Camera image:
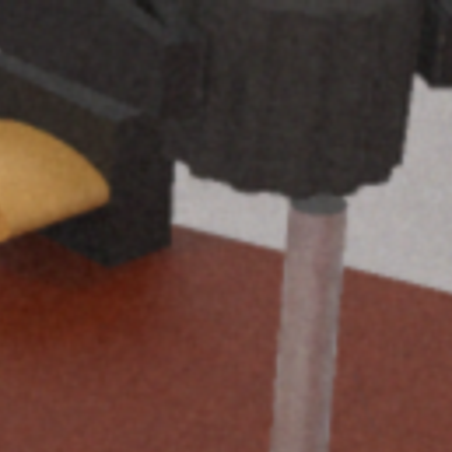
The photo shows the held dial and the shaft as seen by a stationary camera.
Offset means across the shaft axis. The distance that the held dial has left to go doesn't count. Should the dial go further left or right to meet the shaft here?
right

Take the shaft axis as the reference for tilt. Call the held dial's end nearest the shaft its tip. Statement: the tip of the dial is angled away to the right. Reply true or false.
false

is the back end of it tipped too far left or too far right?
right
